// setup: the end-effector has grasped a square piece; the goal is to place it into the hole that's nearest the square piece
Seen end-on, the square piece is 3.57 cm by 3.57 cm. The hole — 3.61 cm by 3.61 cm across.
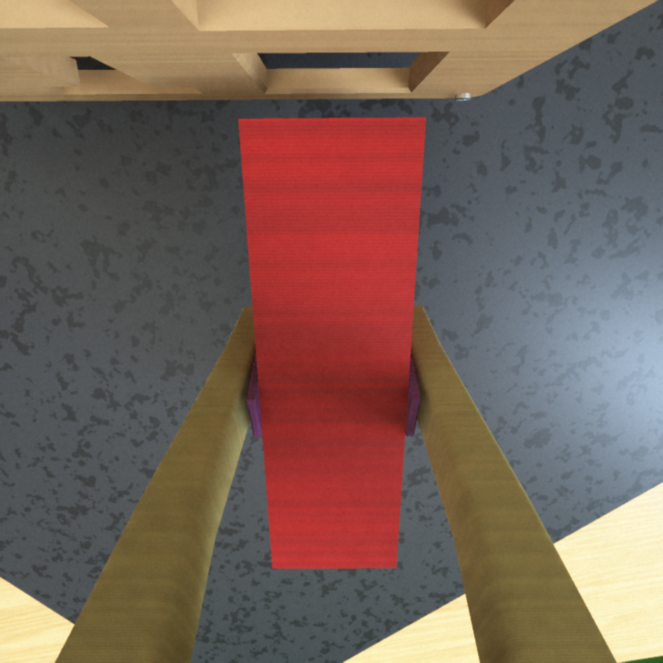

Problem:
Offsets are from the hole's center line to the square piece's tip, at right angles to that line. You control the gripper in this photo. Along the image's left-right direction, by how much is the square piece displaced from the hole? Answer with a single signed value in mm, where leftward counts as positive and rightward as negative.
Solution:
+1.5 mm
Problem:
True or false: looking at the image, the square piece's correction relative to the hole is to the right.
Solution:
True
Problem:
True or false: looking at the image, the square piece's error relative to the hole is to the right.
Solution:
False
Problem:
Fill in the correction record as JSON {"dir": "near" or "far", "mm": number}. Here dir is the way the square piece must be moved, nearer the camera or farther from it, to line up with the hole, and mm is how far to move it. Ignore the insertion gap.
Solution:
{"dir": "near", "mm": 2.1}
